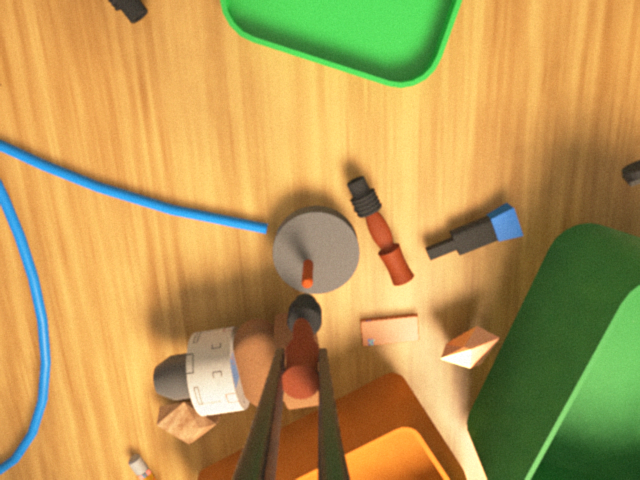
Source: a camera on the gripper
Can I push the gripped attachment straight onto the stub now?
Yes. It's lined up and straight, so push it straight on.
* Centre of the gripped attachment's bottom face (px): (305, 303)
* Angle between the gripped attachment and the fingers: 0°
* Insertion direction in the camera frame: [0.00, -0.32, 0.95]
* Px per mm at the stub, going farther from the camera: 1.9
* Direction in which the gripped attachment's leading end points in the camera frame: [0.00, -0.32, 0.95]
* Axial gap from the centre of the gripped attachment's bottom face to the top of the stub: 23 mm
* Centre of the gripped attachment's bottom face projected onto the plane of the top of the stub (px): (307, 283)
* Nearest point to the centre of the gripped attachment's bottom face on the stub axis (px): (305, 303)
